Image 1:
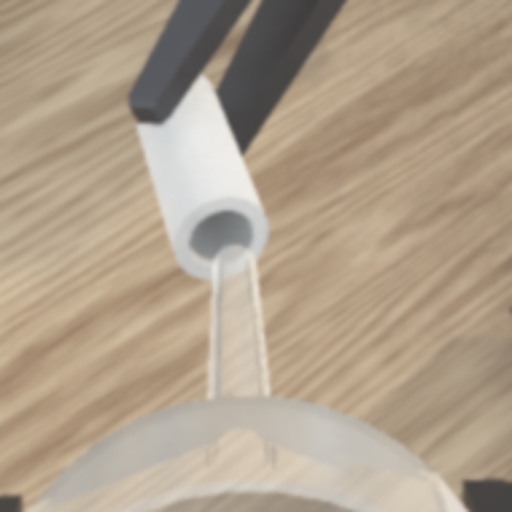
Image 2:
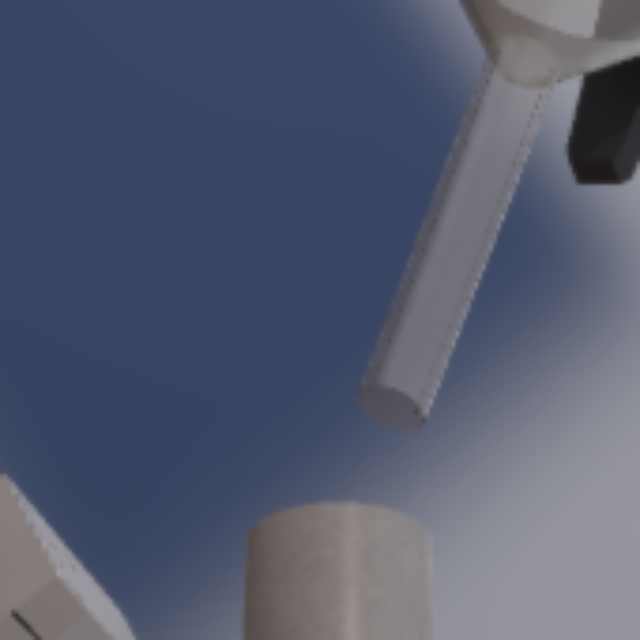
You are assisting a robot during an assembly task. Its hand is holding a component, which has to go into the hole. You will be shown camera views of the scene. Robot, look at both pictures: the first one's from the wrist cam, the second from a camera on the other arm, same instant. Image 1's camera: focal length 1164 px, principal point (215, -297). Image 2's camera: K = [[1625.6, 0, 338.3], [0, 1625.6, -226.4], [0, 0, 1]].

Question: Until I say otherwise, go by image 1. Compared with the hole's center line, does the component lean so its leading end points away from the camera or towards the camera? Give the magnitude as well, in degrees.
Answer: 20° away
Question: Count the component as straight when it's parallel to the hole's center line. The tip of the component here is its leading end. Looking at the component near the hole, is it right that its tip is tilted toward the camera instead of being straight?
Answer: No
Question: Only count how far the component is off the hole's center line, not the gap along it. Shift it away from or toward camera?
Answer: Away
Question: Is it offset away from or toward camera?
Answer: Toward
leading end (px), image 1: (234, 266)
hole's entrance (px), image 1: (221, 238)
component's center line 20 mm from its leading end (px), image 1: (237, 348)
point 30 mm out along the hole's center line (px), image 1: (284, 416)
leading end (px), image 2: (390, 408)
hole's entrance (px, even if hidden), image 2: (338, 541)
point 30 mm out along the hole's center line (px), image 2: (338, 193)
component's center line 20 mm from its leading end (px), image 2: (465, 215)
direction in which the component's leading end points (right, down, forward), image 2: [-0.35, 0.56, -0.75]
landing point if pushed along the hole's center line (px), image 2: (393, 536)
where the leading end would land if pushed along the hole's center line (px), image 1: (216, 215)
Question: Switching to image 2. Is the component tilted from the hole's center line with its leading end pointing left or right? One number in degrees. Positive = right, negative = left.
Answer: -21
